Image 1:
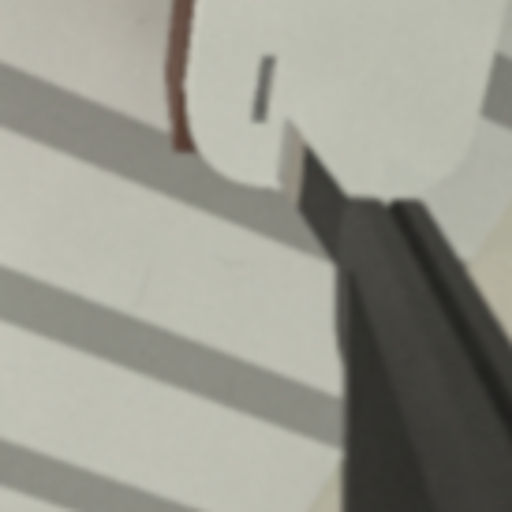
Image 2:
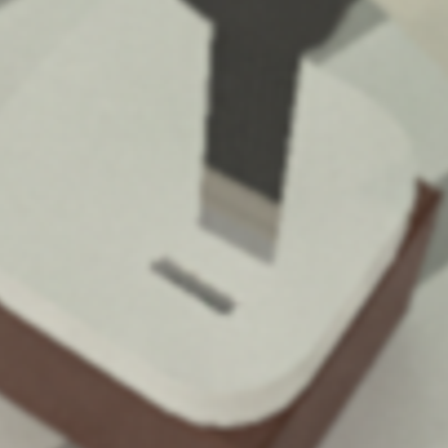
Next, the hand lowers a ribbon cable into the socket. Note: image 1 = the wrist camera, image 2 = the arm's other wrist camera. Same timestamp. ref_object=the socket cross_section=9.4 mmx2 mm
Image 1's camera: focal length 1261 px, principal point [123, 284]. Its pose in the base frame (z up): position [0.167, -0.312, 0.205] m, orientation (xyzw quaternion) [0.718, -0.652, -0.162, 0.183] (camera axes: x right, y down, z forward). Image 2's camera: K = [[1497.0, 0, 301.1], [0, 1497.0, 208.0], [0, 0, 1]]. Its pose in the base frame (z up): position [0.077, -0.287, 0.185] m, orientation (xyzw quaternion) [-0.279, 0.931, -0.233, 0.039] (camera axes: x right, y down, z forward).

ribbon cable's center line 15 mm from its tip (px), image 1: [314, 193]
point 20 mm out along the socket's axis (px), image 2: [193, 193]
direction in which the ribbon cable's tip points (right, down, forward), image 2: [-0.09, 0.56, 0.82]
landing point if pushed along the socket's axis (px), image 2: [234, 290]
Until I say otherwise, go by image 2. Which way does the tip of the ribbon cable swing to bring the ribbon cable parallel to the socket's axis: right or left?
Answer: right
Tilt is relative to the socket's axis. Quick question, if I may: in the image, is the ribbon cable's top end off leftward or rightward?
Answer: It is off 2° rightward.
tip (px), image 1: [282, 148]
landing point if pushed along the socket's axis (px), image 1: [273, 118]
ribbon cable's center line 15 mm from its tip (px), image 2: [245, 149]
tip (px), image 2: [236, 244]
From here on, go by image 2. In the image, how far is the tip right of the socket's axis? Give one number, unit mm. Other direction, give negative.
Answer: +4
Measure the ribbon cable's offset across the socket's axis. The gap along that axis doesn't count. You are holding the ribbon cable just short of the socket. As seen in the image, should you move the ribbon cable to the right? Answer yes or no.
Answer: No
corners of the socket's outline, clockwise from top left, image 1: [262, 55], [277, 57], [266, 125], [251, 124]
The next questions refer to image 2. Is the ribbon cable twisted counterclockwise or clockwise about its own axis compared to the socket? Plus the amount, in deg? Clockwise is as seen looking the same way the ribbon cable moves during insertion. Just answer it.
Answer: 2° counterclockwise
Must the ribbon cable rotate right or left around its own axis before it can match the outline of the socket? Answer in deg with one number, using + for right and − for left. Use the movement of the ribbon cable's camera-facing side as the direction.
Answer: -2
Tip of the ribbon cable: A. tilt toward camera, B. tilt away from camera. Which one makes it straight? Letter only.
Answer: B
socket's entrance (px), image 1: [264, 91]
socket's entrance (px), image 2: [194, 285]
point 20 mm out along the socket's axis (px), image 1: [282, 148]
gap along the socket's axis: 11 mm
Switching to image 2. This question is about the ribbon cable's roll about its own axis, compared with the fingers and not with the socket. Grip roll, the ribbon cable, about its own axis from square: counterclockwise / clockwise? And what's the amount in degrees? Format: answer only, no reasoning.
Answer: 1° clockwise
